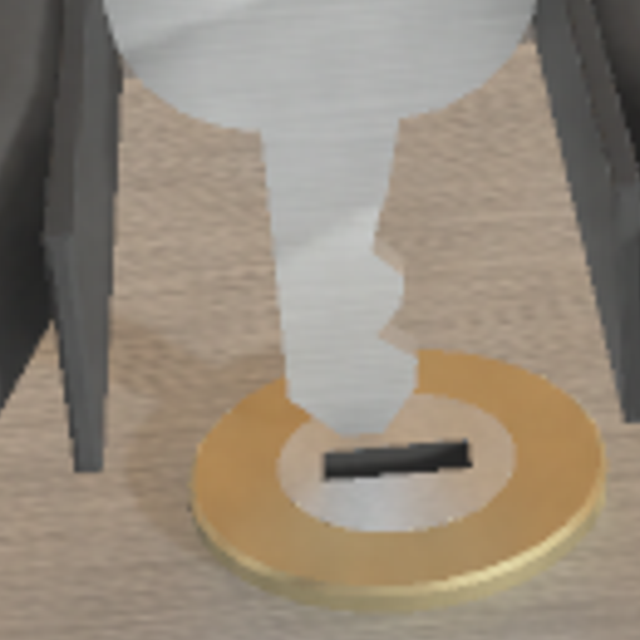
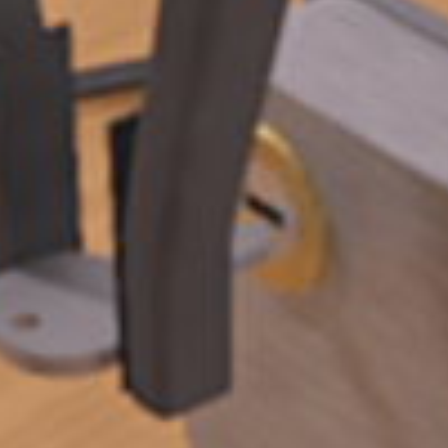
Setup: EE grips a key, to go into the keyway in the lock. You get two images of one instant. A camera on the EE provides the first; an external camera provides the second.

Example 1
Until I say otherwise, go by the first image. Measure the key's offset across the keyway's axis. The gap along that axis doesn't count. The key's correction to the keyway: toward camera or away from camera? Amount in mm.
Toward camera, 2 mm.

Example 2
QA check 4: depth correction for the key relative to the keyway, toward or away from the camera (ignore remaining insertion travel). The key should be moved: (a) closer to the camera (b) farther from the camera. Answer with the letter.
a

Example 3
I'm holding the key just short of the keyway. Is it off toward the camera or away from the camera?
It's off away from the camera.

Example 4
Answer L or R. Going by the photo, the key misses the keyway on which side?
L

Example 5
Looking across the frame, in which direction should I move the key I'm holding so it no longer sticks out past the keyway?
To the right.
